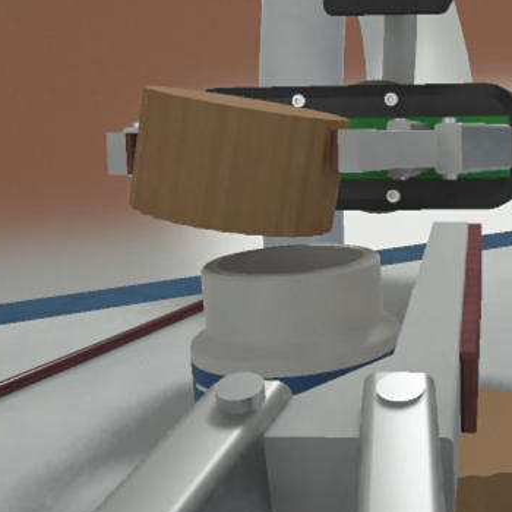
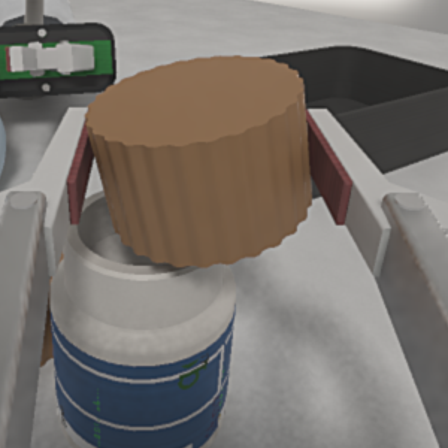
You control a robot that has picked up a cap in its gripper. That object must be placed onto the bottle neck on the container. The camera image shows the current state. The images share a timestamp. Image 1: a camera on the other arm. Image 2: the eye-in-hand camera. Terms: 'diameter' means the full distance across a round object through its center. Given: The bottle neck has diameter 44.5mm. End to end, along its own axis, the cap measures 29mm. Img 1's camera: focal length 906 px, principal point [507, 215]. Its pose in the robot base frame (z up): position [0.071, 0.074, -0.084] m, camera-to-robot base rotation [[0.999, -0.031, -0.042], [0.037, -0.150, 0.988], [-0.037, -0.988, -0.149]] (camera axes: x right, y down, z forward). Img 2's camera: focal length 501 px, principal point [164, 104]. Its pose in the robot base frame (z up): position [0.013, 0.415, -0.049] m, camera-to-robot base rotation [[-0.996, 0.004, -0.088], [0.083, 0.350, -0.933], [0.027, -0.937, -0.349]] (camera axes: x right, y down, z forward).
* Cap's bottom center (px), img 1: [233, 215]
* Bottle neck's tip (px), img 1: [292, 258]
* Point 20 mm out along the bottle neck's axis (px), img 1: [286, 181]
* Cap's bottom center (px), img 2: [209, 197]
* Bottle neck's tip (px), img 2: [144, 222]
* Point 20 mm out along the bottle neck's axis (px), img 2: [145, 156]
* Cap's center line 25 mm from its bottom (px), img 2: [194, 110]
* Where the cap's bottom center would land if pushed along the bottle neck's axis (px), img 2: [207, 233]
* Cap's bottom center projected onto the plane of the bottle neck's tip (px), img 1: [237, 256]

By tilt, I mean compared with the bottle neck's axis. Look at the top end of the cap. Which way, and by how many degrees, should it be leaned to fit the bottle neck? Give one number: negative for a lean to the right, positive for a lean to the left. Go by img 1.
+12.1°

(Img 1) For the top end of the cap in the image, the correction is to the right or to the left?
left

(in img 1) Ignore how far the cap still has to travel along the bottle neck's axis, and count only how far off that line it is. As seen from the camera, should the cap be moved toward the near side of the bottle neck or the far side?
near

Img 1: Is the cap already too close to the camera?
No
